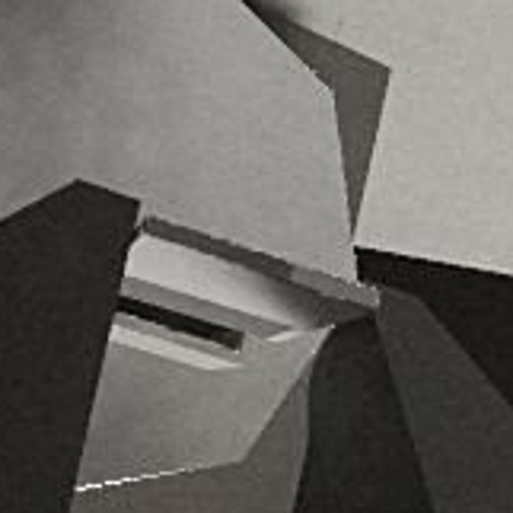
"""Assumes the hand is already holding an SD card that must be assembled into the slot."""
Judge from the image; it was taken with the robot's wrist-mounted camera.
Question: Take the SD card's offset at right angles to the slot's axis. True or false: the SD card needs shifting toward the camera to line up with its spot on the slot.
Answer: True
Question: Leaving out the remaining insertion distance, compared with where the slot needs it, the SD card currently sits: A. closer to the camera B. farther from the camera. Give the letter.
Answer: B
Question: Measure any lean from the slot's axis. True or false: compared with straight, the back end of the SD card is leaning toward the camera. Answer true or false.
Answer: true
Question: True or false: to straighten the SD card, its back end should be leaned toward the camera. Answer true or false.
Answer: false
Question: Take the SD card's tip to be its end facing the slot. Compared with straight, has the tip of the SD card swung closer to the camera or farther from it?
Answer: farther
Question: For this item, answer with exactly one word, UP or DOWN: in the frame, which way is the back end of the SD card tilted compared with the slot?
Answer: UP
